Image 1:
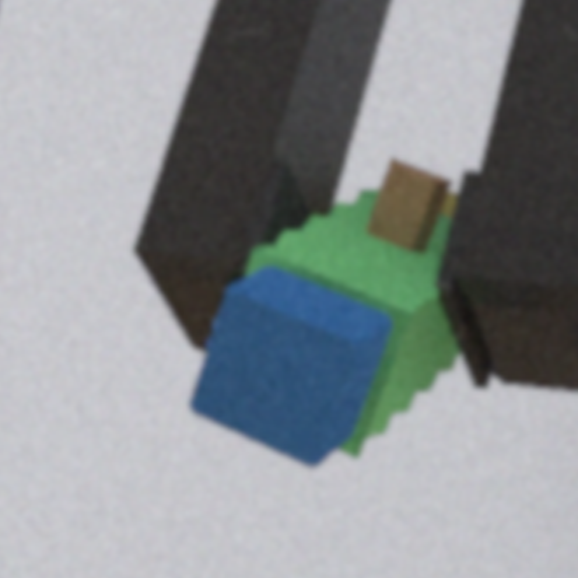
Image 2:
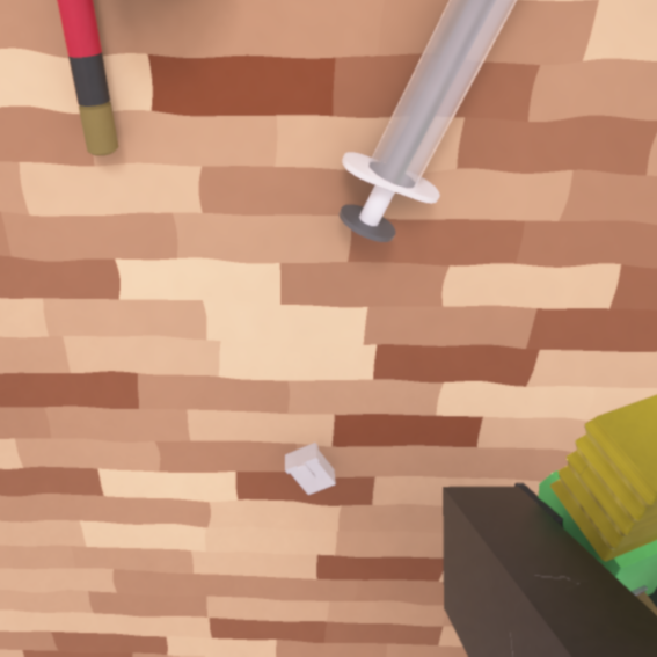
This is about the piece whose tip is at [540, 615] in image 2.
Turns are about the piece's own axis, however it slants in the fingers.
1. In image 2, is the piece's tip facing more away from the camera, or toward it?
away
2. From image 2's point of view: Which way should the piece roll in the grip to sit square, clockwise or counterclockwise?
clockwise
